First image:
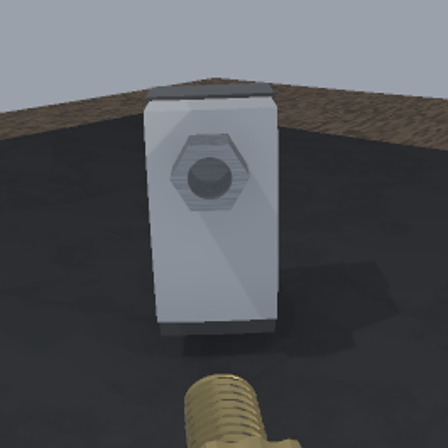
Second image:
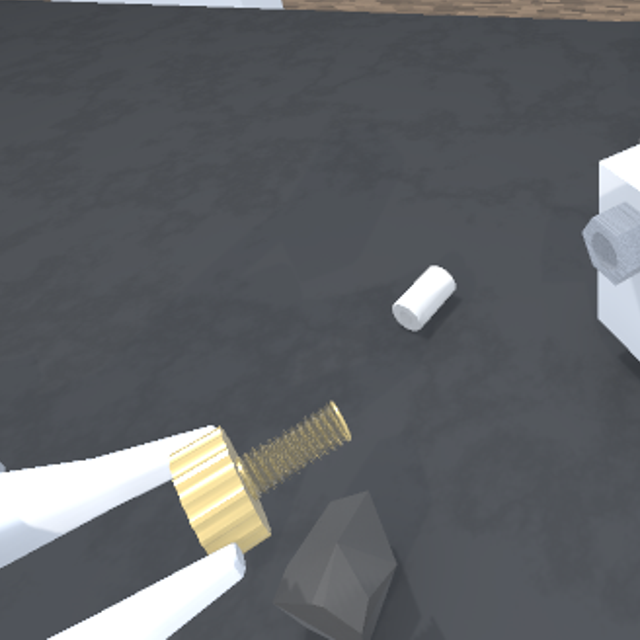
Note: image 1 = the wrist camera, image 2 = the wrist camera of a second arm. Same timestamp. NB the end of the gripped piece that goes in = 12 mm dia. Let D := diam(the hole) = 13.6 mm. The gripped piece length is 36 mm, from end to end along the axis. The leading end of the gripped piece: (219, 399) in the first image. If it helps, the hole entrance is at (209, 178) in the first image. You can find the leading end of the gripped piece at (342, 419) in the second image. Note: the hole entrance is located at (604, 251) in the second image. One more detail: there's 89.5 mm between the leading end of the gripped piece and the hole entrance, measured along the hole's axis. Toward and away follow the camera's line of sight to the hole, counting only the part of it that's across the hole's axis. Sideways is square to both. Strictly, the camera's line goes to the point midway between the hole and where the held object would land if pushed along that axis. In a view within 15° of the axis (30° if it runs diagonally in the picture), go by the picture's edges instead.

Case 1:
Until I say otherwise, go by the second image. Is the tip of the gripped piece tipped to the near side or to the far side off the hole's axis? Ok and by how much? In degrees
3.2° to the far side

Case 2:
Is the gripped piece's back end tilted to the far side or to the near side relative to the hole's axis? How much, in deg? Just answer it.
3.2° to the near side

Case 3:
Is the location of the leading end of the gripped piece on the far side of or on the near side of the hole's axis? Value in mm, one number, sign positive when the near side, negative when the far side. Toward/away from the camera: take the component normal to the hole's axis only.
-7
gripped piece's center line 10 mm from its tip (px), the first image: (226, 438)
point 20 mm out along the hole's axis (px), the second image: (553, 277)
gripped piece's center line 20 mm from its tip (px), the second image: (265, 467)
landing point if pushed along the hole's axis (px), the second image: (606, 277)
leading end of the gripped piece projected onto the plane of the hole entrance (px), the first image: (215, 210)
